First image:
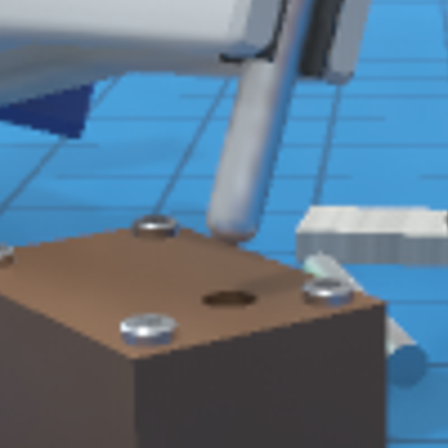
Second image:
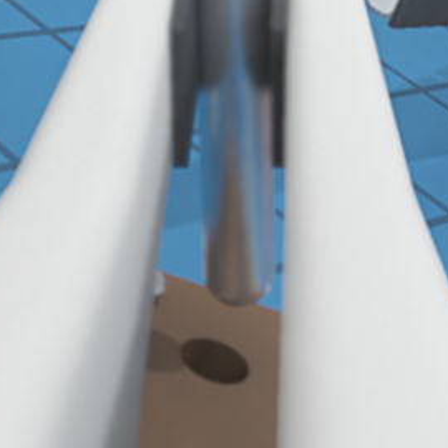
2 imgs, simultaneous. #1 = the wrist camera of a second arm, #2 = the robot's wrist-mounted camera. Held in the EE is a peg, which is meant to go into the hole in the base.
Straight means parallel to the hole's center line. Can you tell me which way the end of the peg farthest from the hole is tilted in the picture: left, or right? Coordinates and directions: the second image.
Left

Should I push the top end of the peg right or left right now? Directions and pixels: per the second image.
Right

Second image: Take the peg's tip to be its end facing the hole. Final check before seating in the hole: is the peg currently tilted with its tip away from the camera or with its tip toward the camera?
It is tilted with its tip 5° away from the camera.

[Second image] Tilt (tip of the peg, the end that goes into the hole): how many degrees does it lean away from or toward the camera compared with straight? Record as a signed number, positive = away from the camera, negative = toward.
5°
